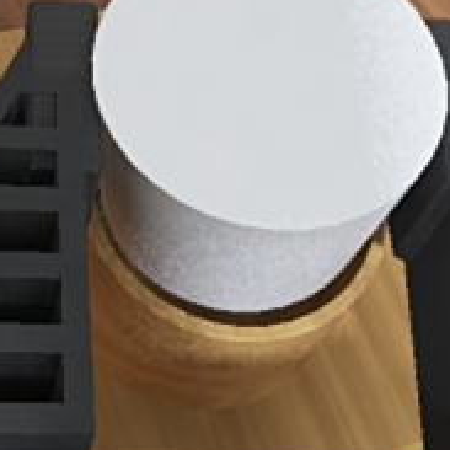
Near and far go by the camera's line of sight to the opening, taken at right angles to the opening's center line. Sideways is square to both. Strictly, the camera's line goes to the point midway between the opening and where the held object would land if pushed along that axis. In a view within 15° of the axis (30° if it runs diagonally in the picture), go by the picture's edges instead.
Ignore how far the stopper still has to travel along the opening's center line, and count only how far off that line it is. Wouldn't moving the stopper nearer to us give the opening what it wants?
No

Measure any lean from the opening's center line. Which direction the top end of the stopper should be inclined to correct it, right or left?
It should be inclined to the right.

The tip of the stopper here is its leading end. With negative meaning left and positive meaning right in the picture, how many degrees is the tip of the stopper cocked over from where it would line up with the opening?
4°
